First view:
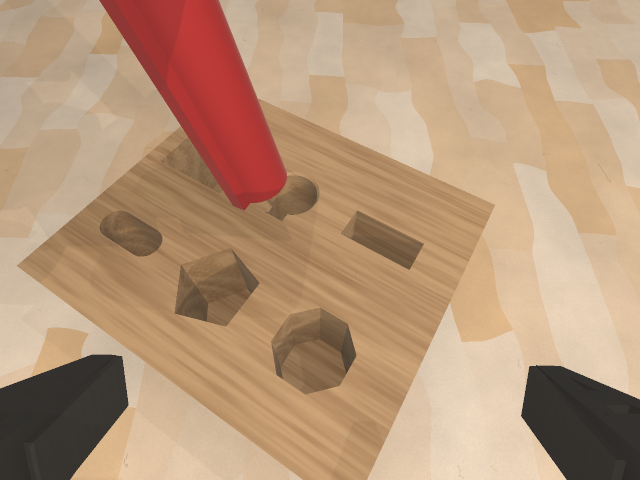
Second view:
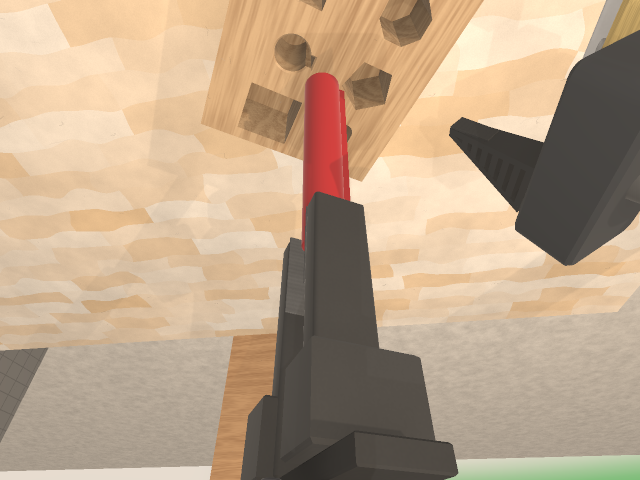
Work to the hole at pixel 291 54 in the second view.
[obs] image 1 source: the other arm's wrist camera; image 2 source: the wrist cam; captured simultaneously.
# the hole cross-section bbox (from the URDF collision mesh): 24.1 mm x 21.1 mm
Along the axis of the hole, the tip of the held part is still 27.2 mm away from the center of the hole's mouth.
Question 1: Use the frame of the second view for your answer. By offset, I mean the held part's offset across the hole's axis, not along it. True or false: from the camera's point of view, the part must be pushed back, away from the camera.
False

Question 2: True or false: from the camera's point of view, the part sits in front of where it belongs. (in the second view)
False

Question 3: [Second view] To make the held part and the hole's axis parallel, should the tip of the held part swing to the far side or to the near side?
far side

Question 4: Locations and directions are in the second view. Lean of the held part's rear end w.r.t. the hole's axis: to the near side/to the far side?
far side

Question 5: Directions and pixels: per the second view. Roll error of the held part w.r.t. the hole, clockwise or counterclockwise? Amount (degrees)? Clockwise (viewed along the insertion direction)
counterclockwise, 2.0 deg

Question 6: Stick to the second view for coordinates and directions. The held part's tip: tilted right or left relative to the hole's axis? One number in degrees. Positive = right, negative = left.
-1.2

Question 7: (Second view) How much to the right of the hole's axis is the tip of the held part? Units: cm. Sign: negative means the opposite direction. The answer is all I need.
1.8

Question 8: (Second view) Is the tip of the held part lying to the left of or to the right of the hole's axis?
right

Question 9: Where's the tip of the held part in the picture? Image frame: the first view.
(260, 181)

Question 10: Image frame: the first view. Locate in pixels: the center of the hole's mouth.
(292, 192)

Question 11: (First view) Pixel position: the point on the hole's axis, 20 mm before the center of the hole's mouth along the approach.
(289, 160)

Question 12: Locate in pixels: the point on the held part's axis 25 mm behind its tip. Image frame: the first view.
(232, 124)

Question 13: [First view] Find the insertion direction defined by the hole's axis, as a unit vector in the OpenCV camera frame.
[-0.02, 0.51, 0.86]

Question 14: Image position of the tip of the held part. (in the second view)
(321, 86)

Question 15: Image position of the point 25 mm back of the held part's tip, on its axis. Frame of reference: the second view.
(322, 118)

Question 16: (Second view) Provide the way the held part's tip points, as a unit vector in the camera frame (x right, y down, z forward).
[0.00, -0.87, 0.50]

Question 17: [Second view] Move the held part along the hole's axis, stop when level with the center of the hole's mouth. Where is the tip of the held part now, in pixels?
(321, 65)

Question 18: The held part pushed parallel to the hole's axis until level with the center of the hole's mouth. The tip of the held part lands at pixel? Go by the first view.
(269, 225)

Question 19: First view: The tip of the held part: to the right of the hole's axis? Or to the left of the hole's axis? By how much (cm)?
left, 1.2 cm

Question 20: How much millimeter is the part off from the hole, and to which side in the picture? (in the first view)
12 mm to the left
